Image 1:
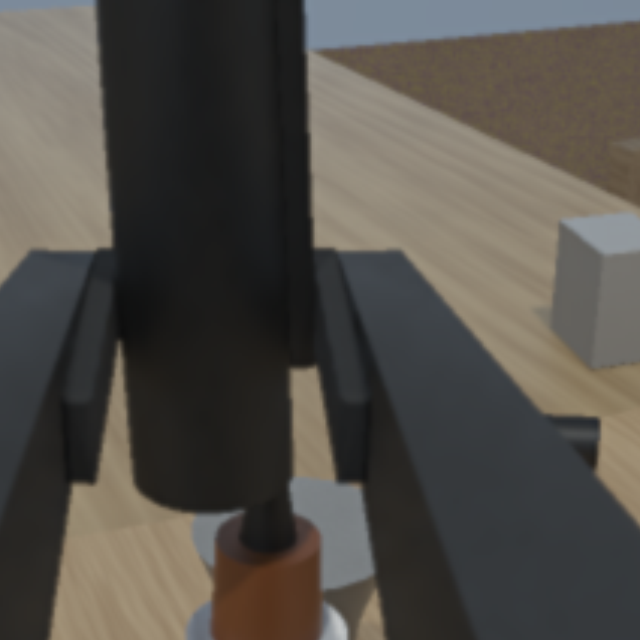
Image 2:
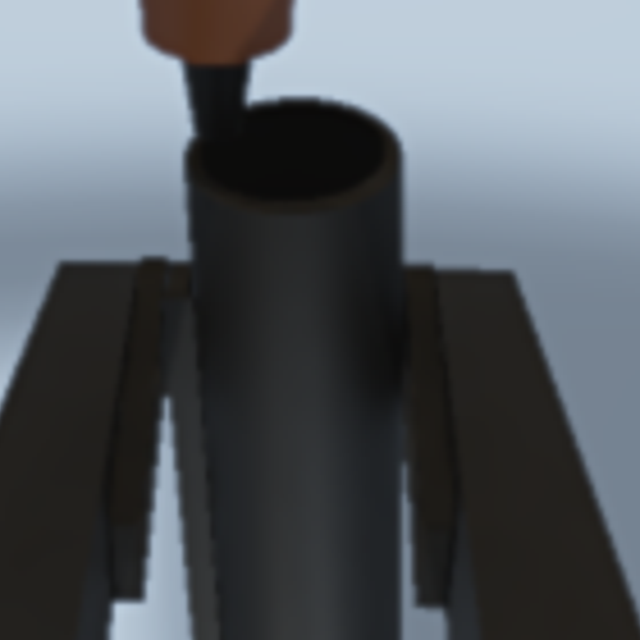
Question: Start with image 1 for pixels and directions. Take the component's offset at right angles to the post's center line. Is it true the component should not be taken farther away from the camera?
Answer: No
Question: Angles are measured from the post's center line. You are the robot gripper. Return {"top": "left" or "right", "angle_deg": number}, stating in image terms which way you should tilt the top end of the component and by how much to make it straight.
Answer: {"top": "right", "angle_deg": 3.0}
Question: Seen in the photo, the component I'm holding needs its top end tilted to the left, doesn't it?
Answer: No
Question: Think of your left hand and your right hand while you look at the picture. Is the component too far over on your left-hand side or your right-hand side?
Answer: It's too far over on the left-hand side.
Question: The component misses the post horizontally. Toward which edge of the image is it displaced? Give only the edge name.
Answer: left
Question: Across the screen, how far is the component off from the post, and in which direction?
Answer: 5 mm to the left
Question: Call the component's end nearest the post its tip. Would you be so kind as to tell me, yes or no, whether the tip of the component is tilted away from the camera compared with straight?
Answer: No
